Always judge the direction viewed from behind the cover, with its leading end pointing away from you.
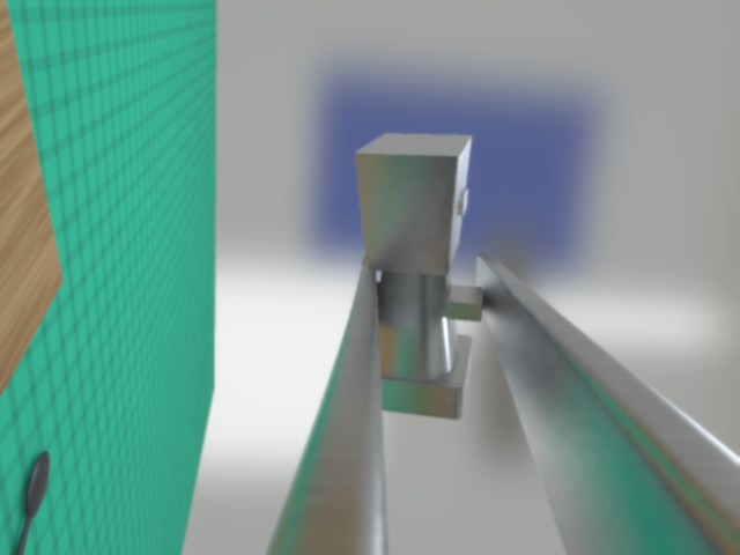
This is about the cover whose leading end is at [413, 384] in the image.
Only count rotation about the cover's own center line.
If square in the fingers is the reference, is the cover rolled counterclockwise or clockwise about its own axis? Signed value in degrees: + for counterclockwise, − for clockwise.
-14

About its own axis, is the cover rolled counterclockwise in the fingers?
No
